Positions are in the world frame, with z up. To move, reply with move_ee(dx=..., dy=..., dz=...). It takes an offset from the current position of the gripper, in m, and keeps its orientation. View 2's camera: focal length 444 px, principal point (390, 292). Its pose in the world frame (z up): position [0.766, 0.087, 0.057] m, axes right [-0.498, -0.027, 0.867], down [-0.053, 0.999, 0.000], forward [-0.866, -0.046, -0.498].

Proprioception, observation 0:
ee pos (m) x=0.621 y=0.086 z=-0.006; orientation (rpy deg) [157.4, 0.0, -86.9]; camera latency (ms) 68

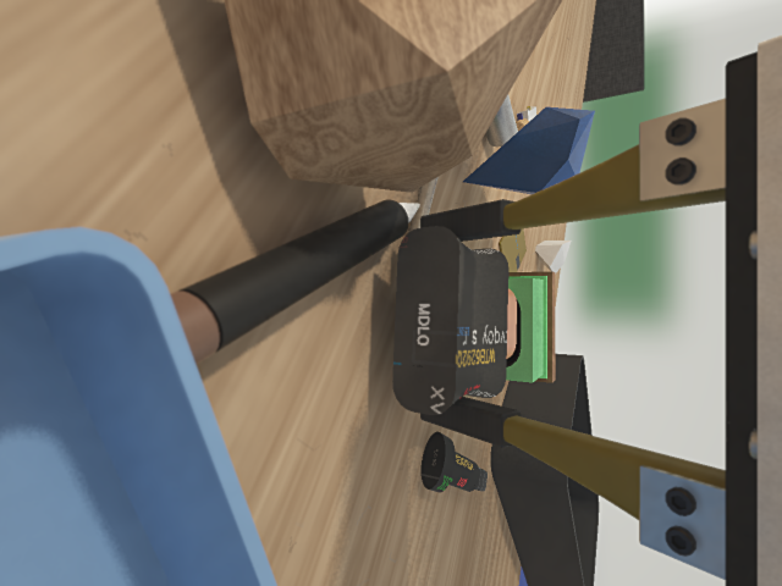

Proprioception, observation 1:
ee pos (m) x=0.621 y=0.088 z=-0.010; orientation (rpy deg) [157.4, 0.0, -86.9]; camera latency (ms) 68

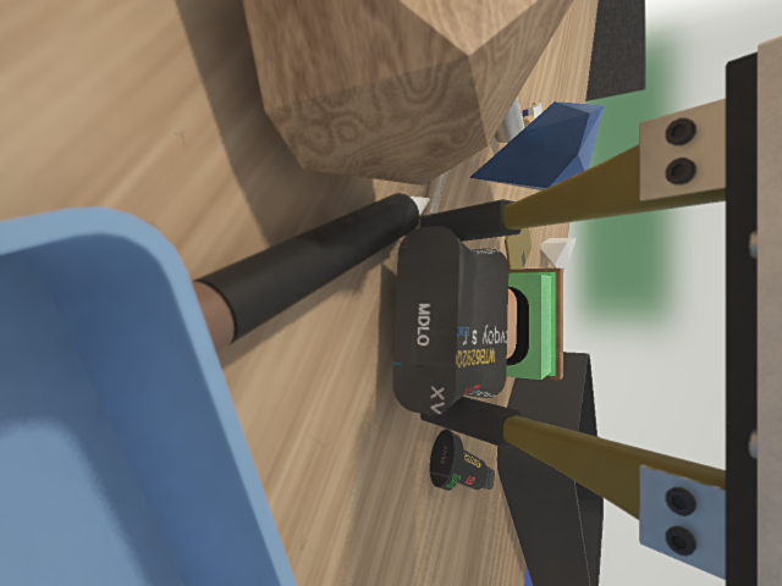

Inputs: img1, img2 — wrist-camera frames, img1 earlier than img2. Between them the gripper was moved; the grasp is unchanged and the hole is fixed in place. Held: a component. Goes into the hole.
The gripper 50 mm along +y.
move_ee(dx=0.000, dy=0.050, dz=0.000)

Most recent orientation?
[157.4, 0.0, -86.9]

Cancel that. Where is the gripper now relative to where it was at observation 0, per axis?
x=0.000 y=0.002 z=-0.004
